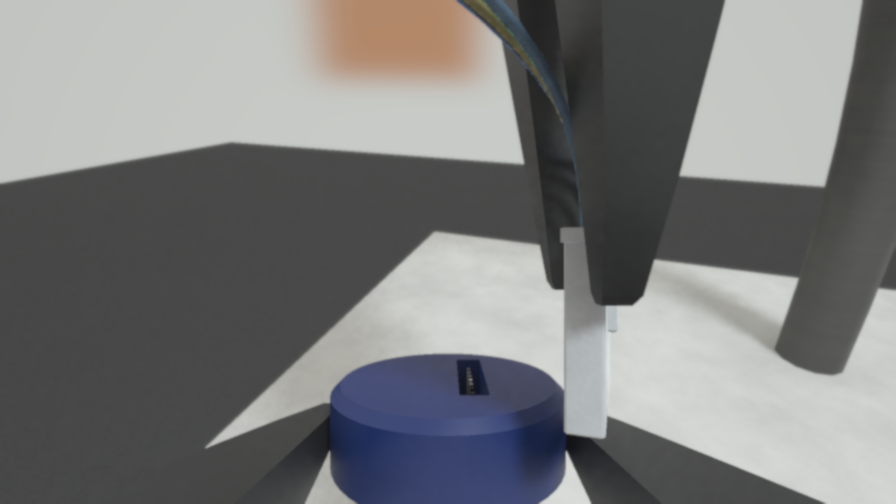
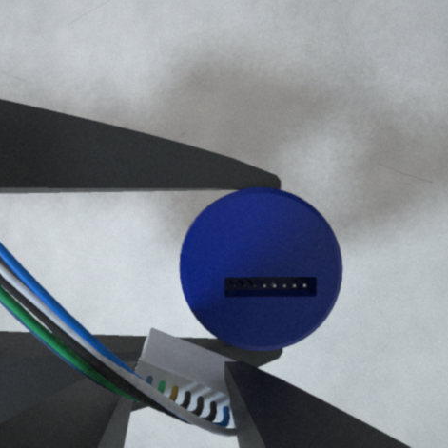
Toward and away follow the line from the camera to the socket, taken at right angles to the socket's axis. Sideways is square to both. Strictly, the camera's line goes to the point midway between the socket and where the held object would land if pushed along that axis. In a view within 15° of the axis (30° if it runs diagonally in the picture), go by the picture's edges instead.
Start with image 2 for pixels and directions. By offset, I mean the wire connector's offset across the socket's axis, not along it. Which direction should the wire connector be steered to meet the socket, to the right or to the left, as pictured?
It should be steered to the right.
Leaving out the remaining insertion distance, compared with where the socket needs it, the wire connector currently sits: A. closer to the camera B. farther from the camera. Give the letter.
B
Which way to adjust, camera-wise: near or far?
Near.
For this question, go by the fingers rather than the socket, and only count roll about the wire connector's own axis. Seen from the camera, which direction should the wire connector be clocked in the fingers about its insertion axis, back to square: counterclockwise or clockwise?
counterclockwise
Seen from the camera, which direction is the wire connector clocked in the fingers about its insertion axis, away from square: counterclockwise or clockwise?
clockwise
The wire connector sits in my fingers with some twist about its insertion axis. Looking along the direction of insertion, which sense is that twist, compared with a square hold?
Clockwise
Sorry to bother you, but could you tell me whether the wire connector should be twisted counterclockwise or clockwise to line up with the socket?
Counterclockwise
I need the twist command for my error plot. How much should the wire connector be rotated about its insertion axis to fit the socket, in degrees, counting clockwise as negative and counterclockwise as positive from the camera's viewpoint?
22.1°
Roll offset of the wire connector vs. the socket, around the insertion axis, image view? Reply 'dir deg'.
cw 22.1
